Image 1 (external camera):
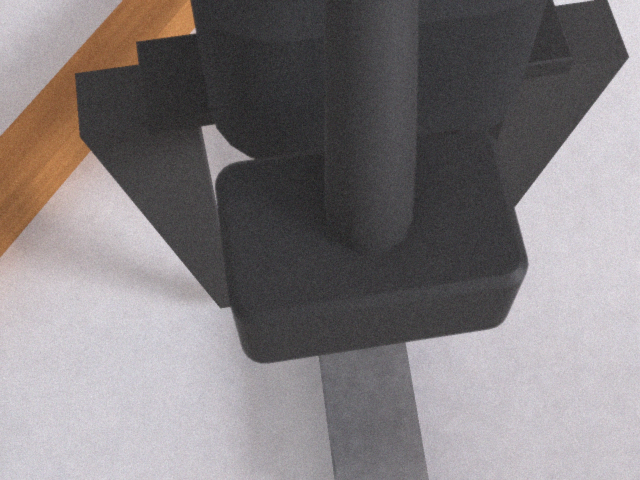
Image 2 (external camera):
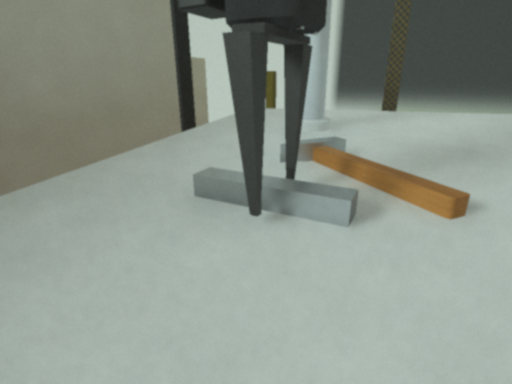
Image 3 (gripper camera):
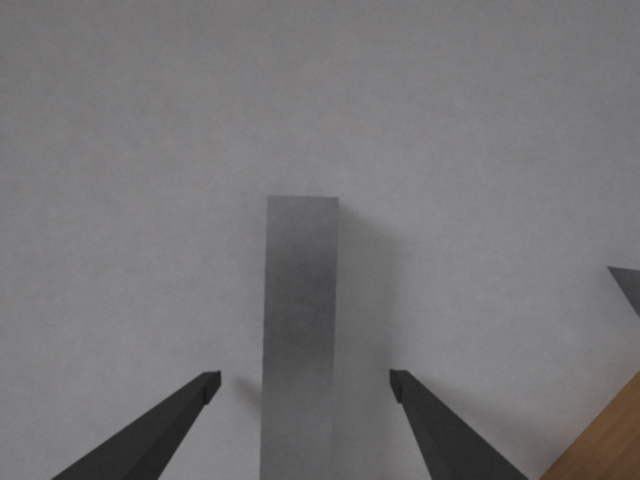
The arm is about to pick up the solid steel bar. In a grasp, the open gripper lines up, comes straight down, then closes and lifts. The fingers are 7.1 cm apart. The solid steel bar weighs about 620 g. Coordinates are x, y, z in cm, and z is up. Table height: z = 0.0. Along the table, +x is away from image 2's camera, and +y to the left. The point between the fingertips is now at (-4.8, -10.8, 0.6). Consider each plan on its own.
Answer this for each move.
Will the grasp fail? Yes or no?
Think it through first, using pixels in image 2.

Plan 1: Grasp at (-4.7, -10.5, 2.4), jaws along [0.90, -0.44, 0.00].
Open fingertips: (252, 191) and (286, 167)
Their height above the table: 2.4 cm
Way in: clear.
Between the pads: nothing. They close 0.3 cm short of it.
Answer: Yes

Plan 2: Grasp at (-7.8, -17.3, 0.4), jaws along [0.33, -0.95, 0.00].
Open fingertips: (320, 221) and (398, 208)
Their height above the table: 0.4 cm
Way in: clear.
The fingers overlap it by 1.7 cm from their tips.
They only catch its edge, so the first finger pushes it aside.
Answer: Yes

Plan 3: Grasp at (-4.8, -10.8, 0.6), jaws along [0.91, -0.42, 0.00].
Open fingertips: (257, 213) and (288, 185)
Their height above the table: 0.6 cm
Way in: clear.
The fingers overlap it by 1.5 cm from their tips.
Width at the pads: 2.7 cm
Once gripped, the pads press on it head-on.
Weight: about 620 g
Center of mass: (269, 193), 0.4 cm horizontally from the middle of where it's gripped
The pads can hold that.
Answer: No

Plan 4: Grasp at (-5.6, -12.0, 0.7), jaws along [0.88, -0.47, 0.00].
Open fingertips: (271, 216) and (304, 187)
Their height above the table: 0.7 cm
Way in: clear.
The fingers overlap it by 1.4 cm from their tips.
Width at the pads: 2.6 cm
Once gripped, the pads press on it head-on.
Weight: about 620 g
Center of mass: (269, 193), 1.9 cm horizontally from the middle of where it's gripped
The pads can hold that.
Answer: No

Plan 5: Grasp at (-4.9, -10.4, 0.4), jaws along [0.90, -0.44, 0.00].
Open fingertips: (251, 217) and (285, 188)
Their height above the table: 0.4 cm
Way in: clear.
The fingers overlap it by 1.8 cm from their tips.
Width at the pads: 2.6 cm
Once gripped, the pads press on it head-on.
Weight: about 620 g
Center of mass: (269, 193), 0.1 cm horizontally from the middle of where it's gripped
The pads can hold that.
Answer: No

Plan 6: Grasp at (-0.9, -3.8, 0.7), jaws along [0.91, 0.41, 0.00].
Open fingertips: (192, 172) and (211, 194)
Their height above the table: 0.7 cm
Way in: clear.
The fingers overlap it by 1.4 cm from their tips.
They only catch its edge, so the first finger pushes it aside.
Answer: Yes
